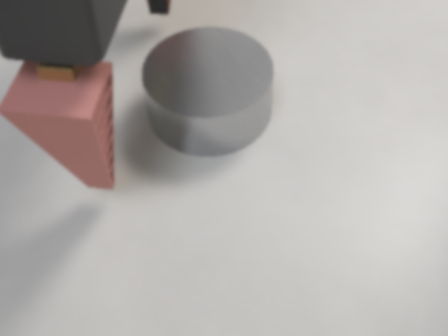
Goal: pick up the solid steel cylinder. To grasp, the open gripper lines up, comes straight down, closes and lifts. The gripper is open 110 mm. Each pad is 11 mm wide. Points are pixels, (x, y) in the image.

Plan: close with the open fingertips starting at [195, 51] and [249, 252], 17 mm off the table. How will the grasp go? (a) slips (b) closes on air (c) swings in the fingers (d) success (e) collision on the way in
e
